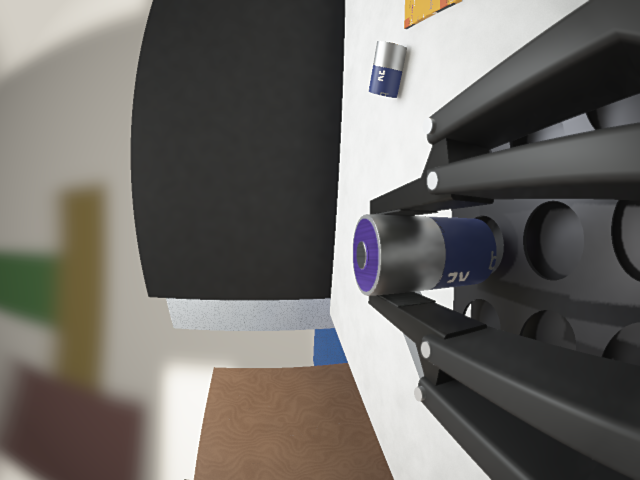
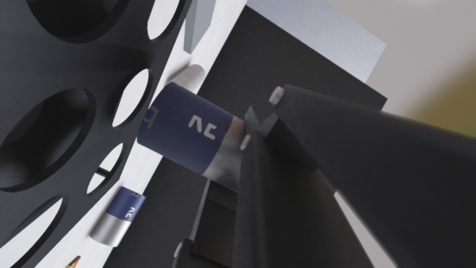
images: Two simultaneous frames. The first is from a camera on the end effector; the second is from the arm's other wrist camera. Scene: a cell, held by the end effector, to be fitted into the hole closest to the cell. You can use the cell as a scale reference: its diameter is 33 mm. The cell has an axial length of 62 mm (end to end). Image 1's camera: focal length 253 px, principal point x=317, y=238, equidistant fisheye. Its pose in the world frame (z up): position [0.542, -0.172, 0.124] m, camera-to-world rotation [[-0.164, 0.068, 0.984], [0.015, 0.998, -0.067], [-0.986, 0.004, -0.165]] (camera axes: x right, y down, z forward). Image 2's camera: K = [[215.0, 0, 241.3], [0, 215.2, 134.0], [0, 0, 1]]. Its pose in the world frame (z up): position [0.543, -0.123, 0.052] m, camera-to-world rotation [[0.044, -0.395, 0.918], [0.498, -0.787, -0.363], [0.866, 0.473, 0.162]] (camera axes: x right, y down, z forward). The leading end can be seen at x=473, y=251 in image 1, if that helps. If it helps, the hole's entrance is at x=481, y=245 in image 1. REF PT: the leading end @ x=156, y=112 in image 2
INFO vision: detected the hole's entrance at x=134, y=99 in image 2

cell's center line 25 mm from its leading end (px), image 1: x=436, y=252
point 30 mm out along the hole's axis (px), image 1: x=441, y=247
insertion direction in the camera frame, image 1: [0.99, 0.00, 0.16]
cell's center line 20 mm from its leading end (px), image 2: x=194, y=132
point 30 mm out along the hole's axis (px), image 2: x=189, y=128
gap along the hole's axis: 0.013 m
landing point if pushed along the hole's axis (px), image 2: x=129, y=98
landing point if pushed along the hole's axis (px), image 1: x=490, y=250

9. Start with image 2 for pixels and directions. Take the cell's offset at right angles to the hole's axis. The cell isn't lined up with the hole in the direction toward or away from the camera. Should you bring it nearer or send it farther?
Farther

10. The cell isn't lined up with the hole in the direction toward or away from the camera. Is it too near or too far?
Too near

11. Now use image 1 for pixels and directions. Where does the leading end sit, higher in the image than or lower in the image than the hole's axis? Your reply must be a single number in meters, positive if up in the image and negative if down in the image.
-0.003

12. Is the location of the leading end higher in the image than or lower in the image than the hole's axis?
lower
